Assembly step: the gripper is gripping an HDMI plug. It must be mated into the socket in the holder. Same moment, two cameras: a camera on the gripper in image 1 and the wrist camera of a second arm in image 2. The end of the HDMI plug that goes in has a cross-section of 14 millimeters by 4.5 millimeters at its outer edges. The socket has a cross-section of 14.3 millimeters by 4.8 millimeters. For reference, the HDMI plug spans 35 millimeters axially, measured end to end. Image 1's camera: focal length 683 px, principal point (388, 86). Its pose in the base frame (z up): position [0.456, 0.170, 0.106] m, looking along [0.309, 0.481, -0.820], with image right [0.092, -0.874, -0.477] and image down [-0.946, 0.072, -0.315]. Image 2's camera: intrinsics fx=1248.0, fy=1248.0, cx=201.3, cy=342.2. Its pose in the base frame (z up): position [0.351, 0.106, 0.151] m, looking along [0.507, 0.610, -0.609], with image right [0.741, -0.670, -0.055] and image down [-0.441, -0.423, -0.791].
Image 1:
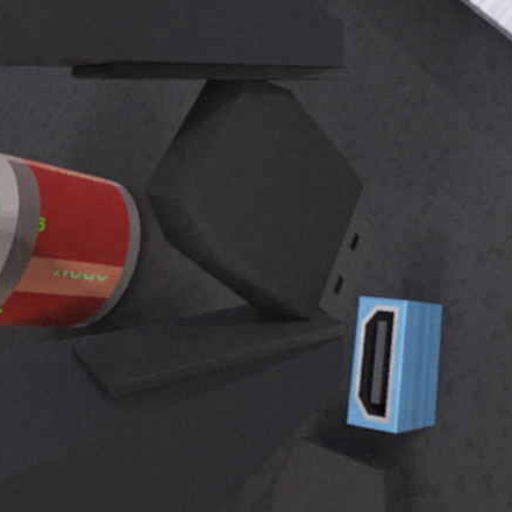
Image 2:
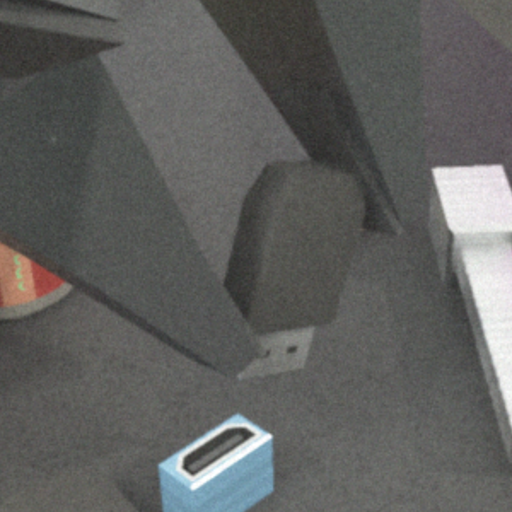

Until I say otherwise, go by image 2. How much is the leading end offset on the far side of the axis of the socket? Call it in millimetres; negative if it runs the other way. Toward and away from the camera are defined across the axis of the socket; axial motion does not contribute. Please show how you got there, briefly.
Image 2: leading end at (263, 368), socket at (215, 448)
Image 1: leading end at (347, 274), socket at (376, 361)
Let g be the gap along the axis, d the offset away from image 2's camera, and s the offset to the right in image 2
s ≈ 8.4 mm
In image 2 it looks 12.5 mm out along the axis: 0.74 g + 0.67 d - 0.02 s = 12.5
In image 1 it looks -11.3 mm across the axis (down is positive): -0.76 d - 0.65 s = -11.3
Solving: g = 10.2 mm, d = 7.7 mm
Answer: +7.7

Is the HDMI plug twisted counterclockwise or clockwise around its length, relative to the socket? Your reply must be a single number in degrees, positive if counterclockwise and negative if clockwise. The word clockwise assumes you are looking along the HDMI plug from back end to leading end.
-4

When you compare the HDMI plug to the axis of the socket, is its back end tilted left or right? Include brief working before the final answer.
Leading end at (263, 368)
30 mm back along its center line: (307, 196)
If it were straight, that would be at (258, 211)
The difference has a component of 51.9 px right
At about 6.63 px/mm, that's 51.9 / 6.63 = 7.8 mm
Its back end leans asin(7.8 / 30) = 15° that way, so its leading end points left
Answer: Right

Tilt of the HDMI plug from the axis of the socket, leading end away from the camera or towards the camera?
Towards
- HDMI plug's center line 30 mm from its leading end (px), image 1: (224, 156)
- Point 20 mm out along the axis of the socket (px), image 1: (295, 364)
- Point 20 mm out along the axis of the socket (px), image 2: (209, 352)
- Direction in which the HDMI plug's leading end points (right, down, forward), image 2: [-0.21, 0.89, 0.41]
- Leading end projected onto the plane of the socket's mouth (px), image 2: (264, 415)
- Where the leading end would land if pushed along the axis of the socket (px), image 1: (382, 280)
